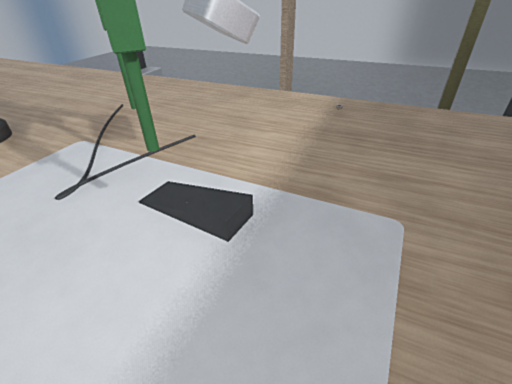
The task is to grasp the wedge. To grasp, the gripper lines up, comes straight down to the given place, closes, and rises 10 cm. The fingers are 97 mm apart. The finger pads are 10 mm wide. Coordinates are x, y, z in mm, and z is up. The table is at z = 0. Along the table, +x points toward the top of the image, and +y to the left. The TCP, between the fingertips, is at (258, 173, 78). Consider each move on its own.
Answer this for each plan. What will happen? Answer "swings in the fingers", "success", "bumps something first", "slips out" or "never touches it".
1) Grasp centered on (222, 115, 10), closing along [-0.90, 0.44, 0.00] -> success
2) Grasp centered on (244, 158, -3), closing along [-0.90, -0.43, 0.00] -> bumps something first
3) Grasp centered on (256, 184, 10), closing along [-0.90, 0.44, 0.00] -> never touches it
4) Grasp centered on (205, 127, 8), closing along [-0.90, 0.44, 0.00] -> success
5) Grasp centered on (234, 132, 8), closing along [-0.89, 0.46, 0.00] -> success
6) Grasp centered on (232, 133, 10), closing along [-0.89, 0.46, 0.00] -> success
